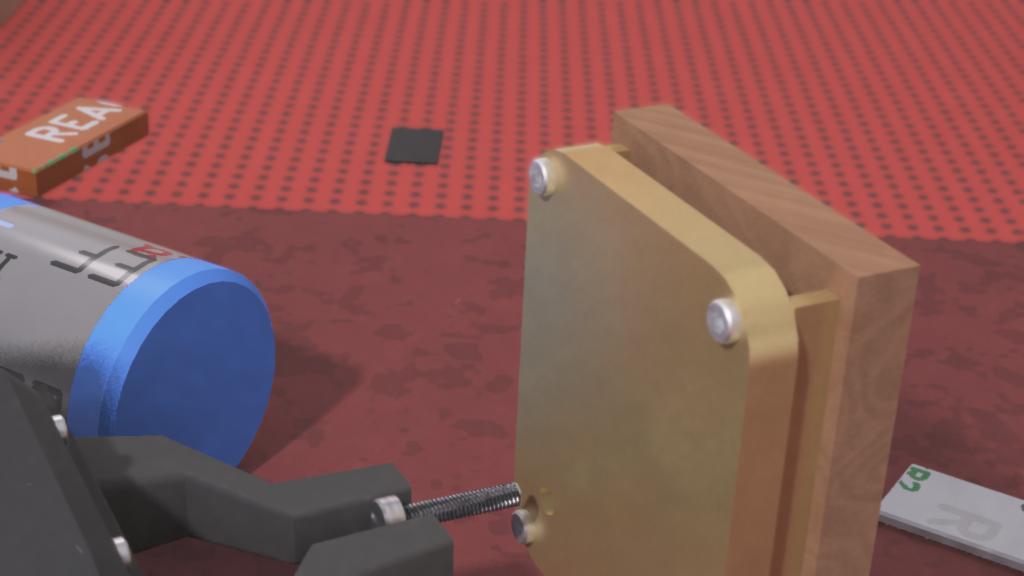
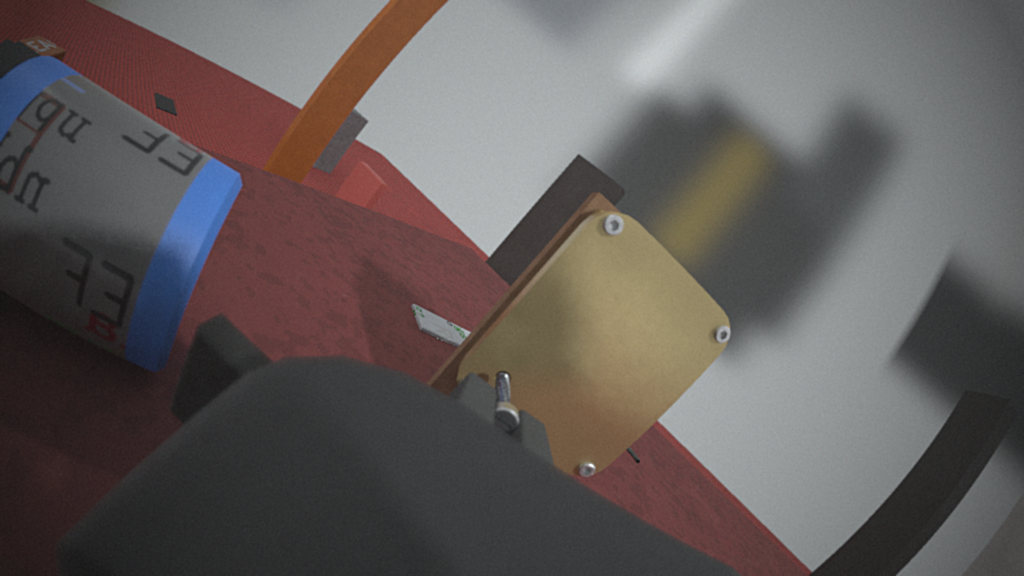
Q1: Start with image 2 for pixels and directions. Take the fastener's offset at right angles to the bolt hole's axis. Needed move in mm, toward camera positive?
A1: -2.1 mm
